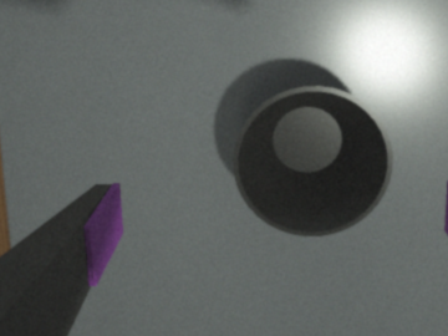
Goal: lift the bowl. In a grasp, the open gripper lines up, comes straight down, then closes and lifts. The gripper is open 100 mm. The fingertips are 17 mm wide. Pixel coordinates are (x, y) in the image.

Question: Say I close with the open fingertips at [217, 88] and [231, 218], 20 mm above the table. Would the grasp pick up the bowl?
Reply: No
